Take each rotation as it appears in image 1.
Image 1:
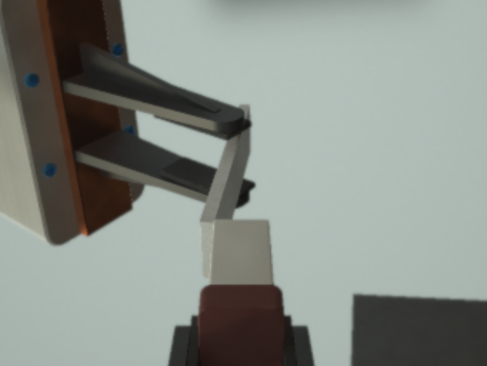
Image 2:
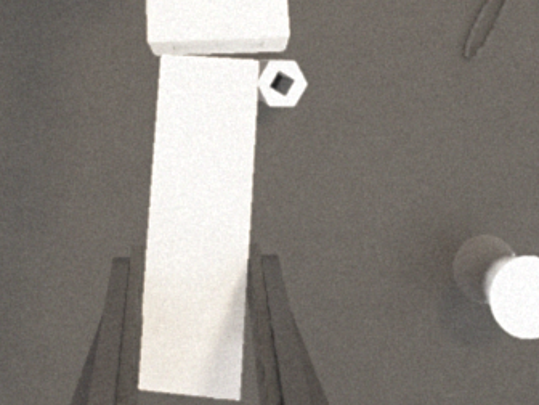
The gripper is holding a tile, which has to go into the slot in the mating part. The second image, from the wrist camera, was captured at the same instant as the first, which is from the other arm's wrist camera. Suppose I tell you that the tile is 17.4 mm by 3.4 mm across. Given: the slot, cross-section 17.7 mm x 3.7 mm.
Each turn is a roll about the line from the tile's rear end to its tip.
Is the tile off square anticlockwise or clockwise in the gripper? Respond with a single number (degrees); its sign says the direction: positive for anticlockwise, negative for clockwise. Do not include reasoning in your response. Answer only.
-4
